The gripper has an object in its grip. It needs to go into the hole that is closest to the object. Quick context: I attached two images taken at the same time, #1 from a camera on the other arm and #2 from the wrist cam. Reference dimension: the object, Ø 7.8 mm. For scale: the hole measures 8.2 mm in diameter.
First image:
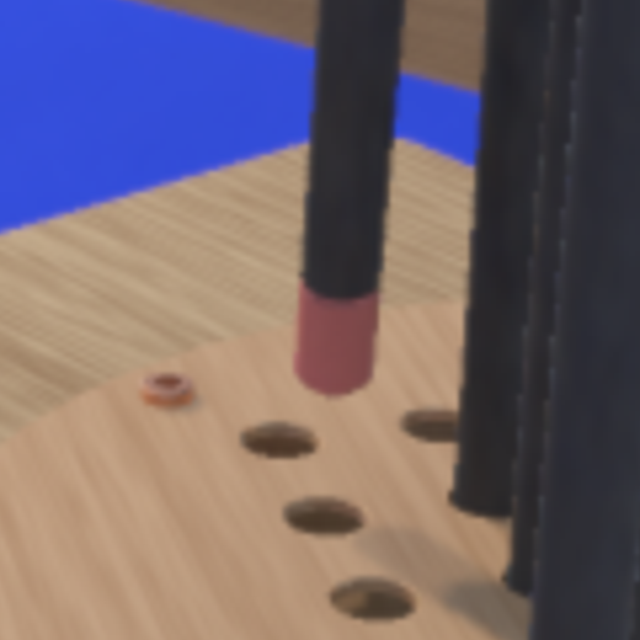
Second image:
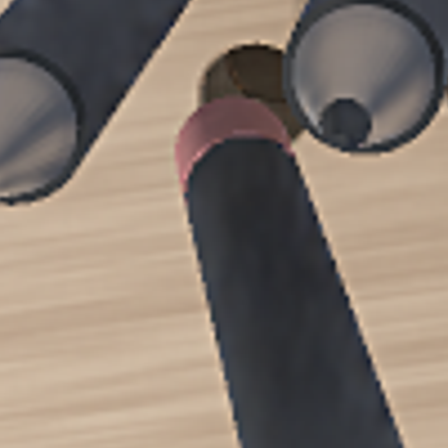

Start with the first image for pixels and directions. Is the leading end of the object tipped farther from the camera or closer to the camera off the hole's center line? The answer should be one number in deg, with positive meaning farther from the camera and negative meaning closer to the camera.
+11
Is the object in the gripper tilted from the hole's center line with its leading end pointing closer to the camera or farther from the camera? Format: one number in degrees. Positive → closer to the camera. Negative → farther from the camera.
-11
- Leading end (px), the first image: (333, 378)
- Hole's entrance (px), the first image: (325, 515)
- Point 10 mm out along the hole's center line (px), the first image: (329, 425)
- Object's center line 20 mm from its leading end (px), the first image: (346, 205)
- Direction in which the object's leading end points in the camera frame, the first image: [0.00, 0.74, 0.67]
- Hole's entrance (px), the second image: (256, 100)
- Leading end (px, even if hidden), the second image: (231, 149)
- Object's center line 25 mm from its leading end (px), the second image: (261, 250)
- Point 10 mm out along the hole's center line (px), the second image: (240, 133)
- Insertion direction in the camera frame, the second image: [0.09, -0.26, 0.96]
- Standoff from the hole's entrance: 15 mm
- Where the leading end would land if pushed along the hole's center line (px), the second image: (256, 98)
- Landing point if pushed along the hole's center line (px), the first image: (326, 515)
